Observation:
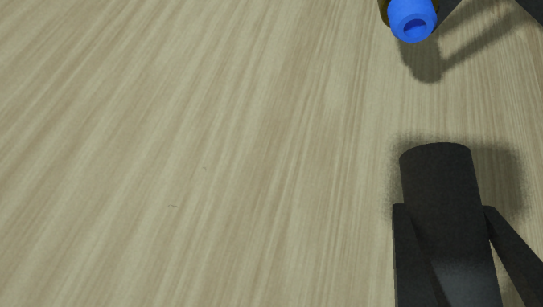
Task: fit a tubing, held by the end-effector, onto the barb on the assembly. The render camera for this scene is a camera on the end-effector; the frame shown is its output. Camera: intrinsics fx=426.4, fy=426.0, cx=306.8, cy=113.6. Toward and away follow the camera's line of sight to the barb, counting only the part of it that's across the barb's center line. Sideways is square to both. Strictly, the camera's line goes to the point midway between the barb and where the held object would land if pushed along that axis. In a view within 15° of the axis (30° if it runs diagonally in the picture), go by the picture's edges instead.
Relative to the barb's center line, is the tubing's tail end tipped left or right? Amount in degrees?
left, 5°
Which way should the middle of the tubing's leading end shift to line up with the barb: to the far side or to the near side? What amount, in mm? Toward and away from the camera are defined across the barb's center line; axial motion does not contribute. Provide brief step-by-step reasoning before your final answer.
Leading end at (434, 156), barb at (415, 28)
Gap along the axis ≈ 53.1 mm
Pushed straight on, it lands at (406, 47)
Its miss has a component of 15.3 px to the far side
Scale that way ≈ 1.98 px/mm
Offset = 15.3 / 1.98 = 7.7 mm
Answer: near side, 7.7 mm
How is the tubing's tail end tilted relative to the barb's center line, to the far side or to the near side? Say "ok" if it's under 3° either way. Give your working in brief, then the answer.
If it were straight, the tubing would be seen about 56° from end-on
It's seen about 69° from end-on
Its tail end leans 69 - 56 = 13° to the far side, so its leading end points to the near side
Answer: far side
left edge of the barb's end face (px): (397, 33)
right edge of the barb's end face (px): (433, 22)
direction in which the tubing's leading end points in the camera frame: [-0.01, -0.88, 0.47]
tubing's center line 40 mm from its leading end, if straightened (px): (467, 286)
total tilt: 13°
